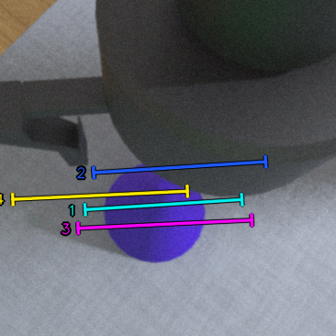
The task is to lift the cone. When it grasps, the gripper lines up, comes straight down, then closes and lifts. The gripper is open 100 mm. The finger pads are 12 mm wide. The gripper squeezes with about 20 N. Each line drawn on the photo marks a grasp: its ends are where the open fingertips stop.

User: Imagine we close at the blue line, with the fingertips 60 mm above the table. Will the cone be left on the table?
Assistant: Yes
